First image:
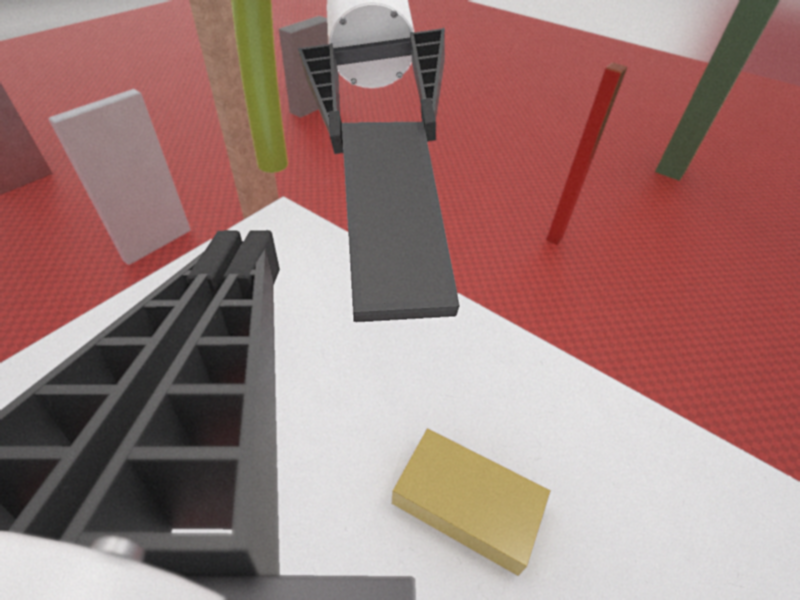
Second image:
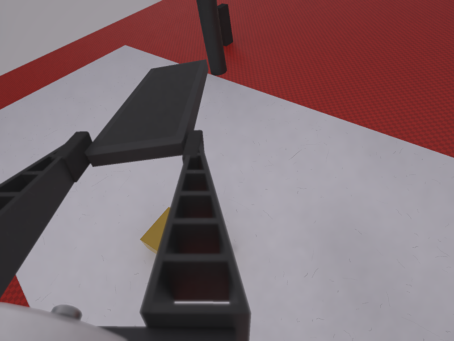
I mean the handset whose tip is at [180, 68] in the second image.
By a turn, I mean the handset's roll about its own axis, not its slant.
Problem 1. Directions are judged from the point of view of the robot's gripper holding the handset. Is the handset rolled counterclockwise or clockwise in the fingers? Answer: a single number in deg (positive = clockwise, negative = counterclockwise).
-8
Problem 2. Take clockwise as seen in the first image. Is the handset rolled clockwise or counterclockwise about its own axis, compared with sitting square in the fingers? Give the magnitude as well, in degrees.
8° clockwise
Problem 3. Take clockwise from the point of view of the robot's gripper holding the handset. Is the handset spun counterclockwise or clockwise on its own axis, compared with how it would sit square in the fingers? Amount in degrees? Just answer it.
8° counterclockwise
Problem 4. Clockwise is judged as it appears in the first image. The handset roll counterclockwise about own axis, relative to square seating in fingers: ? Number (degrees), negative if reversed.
-8
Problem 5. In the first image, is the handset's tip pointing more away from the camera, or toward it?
toward
